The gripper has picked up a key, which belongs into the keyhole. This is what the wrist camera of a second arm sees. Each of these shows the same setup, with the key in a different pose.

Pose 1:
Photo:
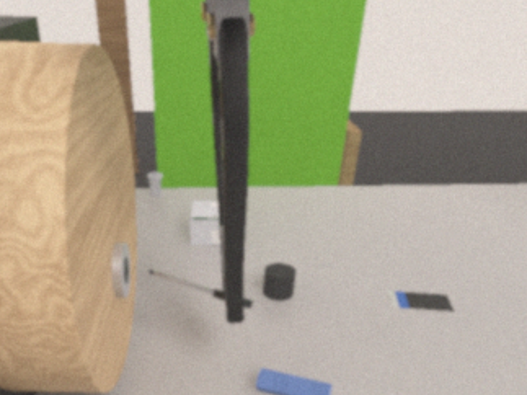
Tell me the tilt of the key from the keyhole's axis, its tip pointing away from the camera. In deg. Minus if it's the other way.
8
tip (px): (149,271)
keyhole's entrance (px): (126,270)
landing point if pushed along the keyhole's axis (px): (126,270)

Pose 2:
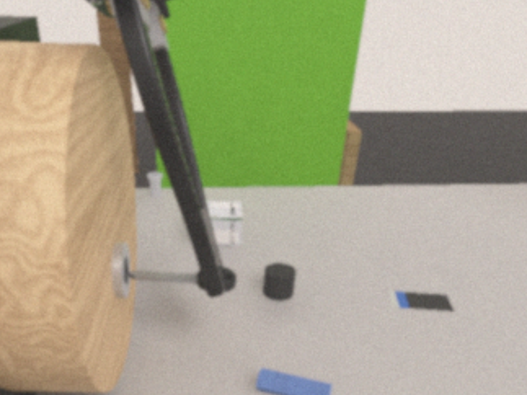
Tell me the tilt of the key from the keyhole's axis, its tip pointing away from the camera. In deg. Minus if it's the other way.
0
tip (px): (129,274)
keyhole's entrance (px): (126,270)
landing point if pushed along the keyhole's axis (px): (126,273)

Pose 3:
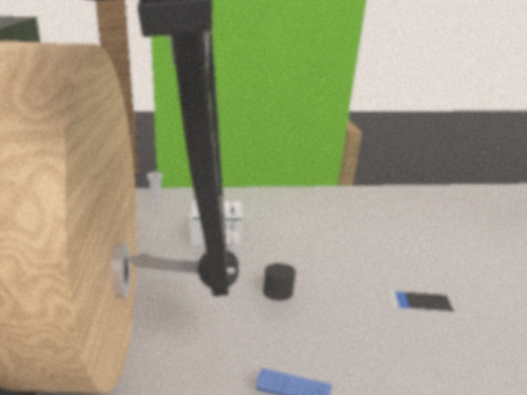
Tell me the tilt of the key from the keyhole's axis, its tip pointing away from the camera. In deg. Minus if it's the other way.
4
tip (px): (130,258)
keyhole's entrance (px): (126,270)
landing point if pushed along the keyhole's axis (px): (124,257)

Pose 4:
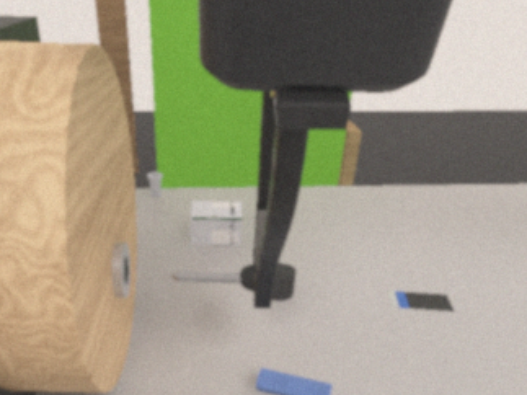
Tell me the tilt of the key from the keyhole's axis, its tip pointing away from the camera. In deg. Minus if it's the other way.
-1
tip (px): (172,274)
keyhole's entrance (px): (126,270)
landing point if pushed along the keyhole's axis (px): (126,273)

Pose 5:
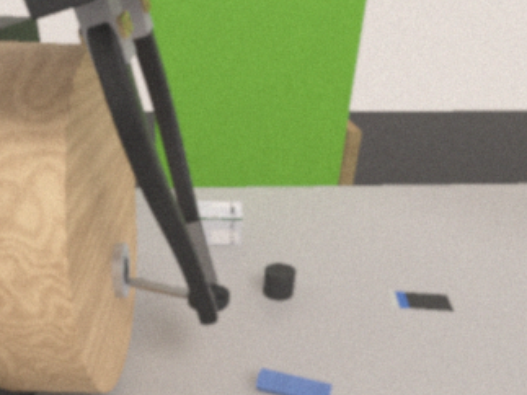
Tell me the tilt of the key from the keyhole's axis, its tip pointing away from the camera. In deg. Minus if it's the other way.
18
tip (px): (127,280)
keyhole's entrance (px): (126,270)
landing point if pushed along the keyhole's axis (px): (126,280)
